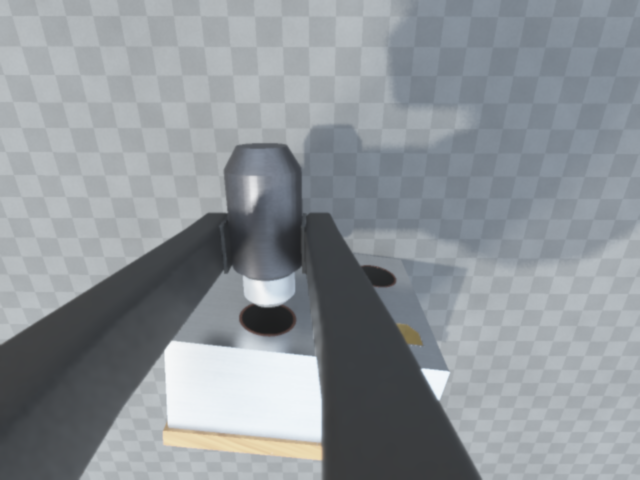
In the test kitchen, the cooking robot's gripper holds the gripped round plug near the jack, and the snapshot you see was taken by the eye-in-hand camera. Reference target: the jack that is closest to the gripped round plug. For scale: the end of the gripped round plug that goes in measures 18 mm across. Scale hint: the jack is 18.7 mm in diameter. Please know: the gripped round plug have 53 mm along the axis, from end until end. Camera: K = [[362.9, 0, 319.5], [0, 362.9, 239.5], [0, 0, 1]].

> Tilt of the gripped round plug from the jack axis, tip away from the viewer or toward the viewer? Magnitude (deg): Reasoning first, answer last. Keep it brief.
If it were straight, the gripped round plug would be seen about 56° from end-on
It's seen about 60° from end-on
Its back end leans 60 - 56 = 4° away from the viewer, so its tip points toward the viewer
Final answer: 4° toward
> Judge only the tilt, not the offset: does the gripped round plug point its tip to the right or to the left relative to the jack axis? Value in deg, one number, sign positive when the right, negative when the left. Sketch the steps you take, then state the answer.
Tip at (270,297)
50 mm back along its center line: (262,156)
If it were straight, that would be at (283,160)
The difference has a component of 21.9 px to the left
At about 3.29 px/mm, that's 21.9 / 3.29 = 6.7 mm
Its back end leans asin(6.7 / 50) = 8° that way, so its tip points to the right
Final answer: 8
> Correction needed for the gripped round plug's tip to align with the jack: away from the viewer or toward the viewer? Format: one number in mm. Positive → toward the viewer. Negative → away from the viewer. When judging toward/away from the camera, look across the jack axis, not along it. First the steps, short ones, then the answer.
Tip at (270,297), jack at (268,317)
Gap along the axis ≈ 7.2 mm
Pushed straight in, it lands at (268,314)
Its miss has a component of 3.8 px away from the viewer
Scale that way ≈ 1.67 px/mm
Offset = 3.8 / 1.67 = 2.3 mm
Final answer: 2.3
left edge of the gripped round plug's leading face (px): (252,298)
